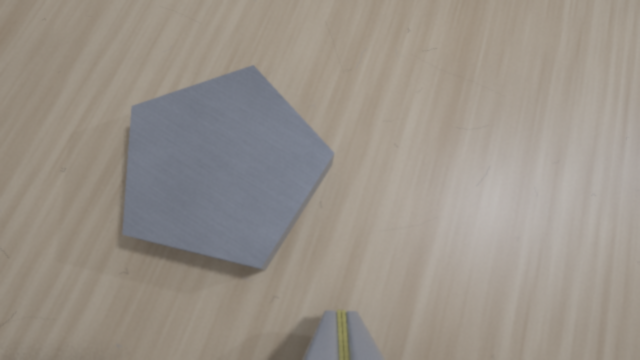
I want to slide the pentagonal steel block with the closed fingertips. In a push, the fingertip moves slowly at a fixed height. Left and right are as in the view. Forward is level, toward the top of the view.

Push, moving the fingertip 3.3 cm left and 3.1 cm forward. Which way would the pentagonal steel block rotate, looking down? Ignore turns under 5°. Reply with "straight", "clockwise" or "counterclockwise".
clockwise
